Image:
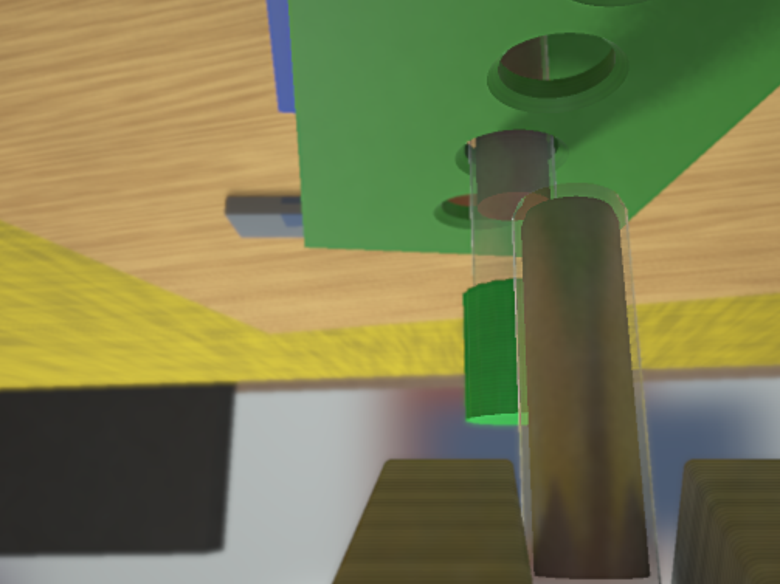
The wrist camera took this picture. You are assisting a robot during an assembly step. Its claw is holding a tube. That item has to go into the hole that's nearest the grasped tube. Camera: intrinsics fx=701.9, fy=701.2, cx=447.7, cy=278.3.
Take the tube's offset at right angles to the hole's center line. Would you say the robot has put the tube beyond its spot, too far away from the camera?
No
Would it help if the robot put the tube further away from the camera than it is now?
Yes
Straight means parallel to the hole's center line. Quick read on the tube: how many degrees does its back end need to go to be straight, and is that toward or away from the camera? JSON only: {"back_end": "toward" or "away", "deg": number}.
{"back_end": "away", "deg": 2}
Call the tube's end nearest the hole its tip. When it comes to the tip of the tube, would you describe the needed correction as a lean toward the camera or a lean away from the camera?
Toward
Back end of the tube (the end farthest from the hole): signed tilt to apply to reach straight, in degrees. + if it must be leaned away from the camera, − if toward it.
2°
